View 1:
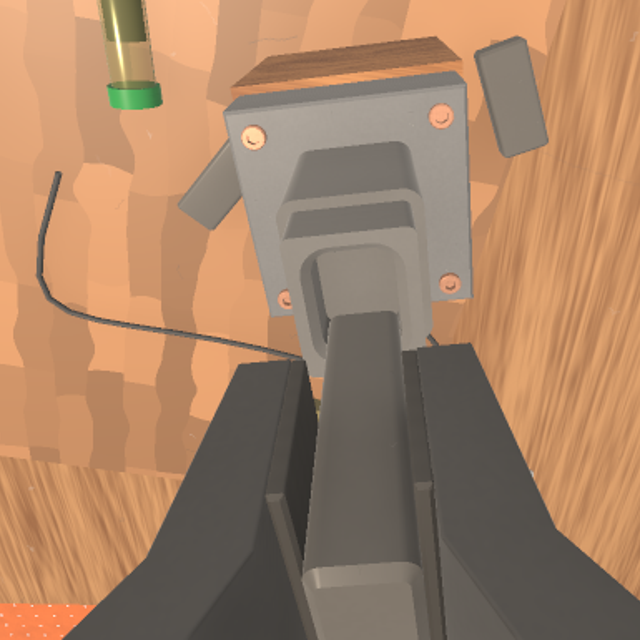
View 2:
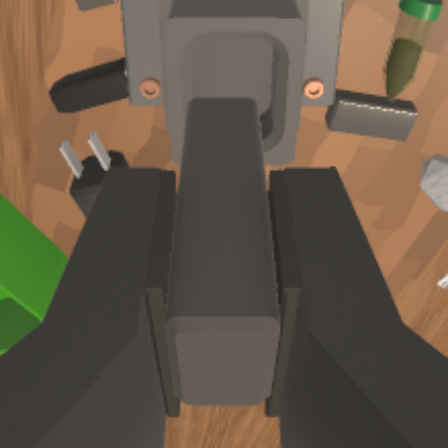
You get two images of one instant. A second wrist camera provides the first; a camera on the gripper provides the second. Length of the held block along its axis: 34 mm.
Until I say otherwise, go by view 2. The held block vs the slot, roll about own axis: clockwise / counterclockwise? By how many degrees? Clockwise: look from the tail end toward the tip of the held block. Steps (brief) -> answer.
Across its tip, its midline runs from (195, 142) to (249, 142)
Matched to the slot, that would run from (195, 142) to (249, 142)
So it's rolled about 0°
Answer: 0°
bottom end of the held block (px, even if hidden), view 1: (369, 354)
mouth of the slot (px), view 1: (357, 307)
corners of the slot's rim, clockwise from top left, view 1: (306, 259), (393, 250), (404, 352), (325, 359)
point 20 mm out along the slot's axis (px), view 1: (354, 400)
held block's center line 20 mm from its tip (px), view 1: (370, 479)
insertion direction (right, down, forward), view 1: [0.00, -0.45, 0.89]
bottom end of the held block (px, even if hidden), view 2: (222, 142)
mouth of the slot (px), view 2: (234, 97)
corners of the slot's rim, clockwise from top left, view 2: (190, 41), (279, 41), (273, 147), (193, 147)
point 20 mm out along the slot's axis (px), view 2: (237, 183)
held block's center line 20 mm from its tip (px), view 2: (222, 254)
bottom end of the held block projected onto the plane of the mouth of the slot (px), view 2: (222, 97)
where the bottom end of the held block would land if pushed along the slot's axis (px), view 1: (369, 306)
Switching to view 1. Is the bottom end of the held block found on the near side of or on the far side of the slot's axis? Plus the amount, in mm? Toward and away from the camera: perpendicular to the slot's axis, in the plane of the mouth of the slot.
0.2 mm to the near side
